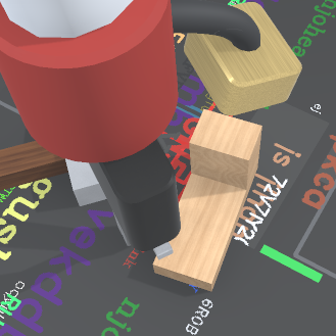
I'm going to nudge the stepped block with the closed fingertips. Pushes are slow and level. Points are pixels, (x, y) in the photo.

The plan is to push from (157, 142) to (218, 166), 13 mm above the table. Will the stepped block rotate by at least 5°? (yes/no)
yes

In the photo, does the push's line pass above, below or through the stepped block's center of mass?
Above it

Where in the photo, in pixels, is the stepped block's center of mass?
(215, 186)

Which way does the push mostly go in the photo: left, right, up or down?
right
